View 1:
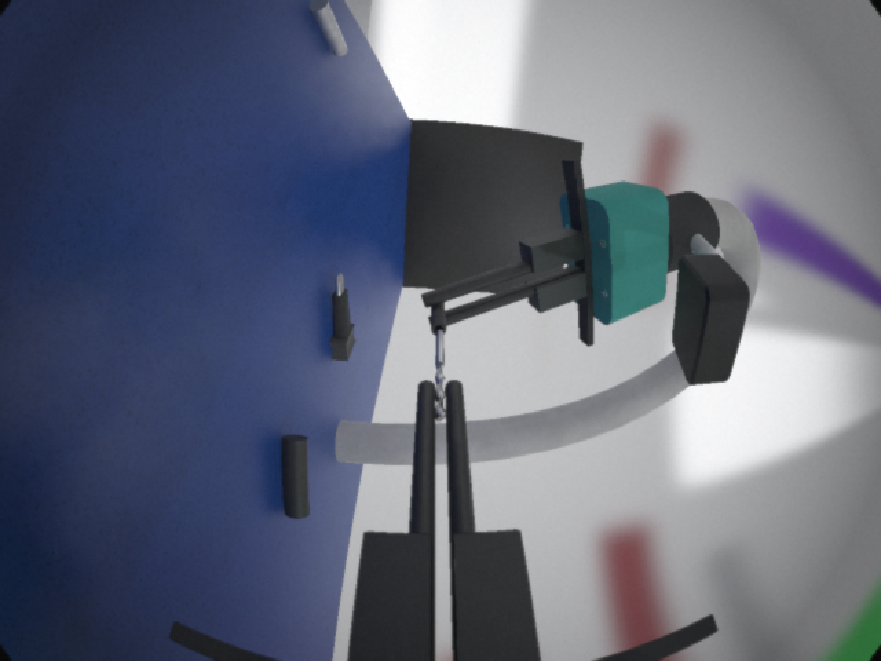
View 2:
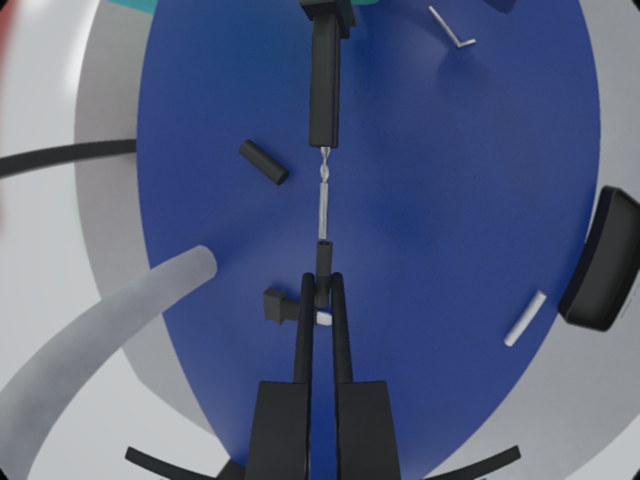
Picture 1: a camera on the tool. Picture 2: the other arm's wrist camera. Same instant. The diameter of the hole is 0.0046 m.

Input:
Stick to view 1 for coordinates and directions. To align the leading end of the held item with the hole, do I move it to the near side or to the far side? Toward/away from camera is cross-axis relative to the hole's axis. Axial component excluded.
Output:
near side
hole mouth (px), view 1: (438, 329)
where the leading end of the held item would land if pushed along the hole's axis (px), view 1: (439, 331)
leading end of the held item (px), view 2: (322, 238)
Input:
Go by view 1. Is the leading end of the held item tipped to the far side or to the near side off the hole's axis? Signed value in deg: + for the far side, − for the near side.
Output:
-1
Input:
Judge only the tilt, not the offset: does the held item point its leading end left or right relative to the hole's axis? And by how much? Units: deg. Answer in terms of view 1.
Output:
1° right
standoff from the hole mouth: 2.5 mm
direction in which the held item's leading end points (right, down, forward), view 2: [-0.03, 0.95, 0.31]
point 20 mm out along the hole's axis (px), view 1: (439, 349)
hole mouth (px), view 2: (324, 243)
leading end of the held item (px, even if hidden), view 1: (439, 333)
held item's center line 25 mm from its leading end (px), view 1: (439, 361)
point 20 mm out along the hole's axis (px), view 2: (326, 204)
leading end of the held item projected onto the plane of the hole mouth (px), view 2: (322, 243)
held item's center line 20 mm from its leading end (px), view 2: (324, 199)
